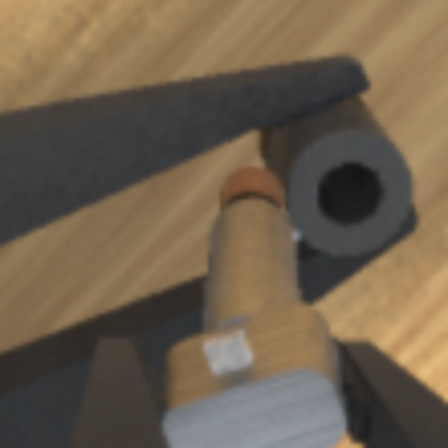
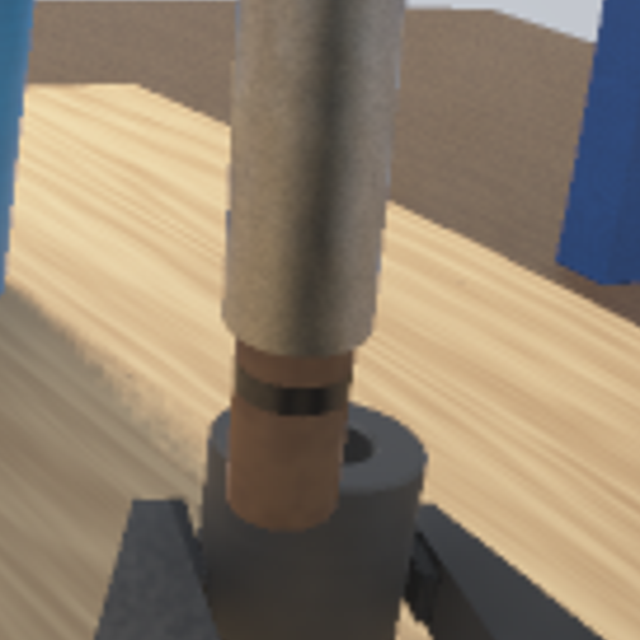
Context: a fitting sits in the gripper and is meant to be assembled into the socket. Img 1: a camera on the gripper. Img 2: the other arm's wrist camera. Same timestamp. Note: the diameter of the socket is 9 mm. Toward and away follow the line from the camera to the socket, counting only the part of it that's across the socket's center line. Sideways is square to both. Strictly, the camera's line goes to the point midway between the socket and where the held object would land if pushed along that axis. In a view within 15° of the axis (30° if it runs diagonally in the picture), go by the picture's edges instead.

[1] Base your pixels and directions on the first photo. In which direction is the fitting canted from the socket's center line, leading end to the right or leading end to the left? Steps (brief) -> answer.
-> Leading end at (252, 194)
50 mm back along its center line: (251, 377)
If it were straight, that would be at (324, 380)
The difference has a component of 64.1 px to the left
At about 10.15 px/mm, that's 64.1 / 10.15 = 6.3 mm
Its rear end leans asin(6.3 / 50) = 7° that way, so its leading end points to the right
Answer: right
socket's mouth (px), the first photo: (350, 195)
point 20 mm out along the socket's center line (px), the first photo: (384, 256)
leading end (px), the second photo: (280, 499)
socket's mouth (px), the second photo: (319, 437)
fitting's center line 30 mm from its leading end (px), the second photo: (314, 110)
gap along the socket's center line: 0.7 mm
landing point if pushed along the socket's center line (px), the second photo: (279, 507)
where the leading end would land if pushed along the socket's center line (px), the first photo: (251, 192)
